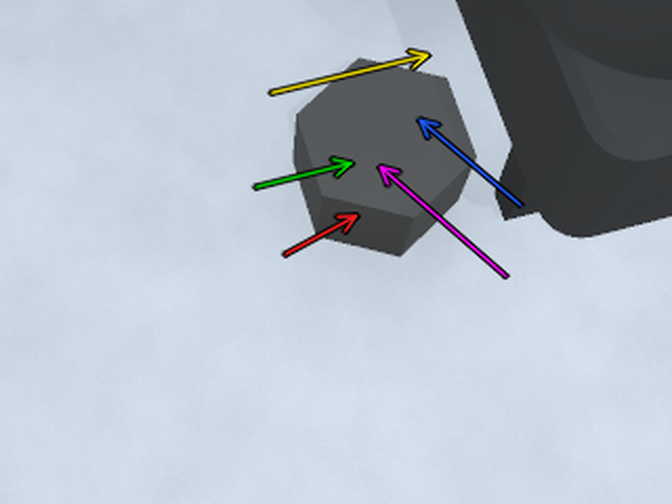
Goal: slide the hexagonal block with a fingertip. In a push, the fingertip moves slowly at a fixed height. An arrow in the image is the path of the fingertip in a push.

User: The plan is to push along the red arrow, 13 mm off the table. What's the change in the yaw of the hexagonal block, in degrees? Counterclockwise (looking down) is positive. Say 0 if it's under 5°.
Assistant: 10
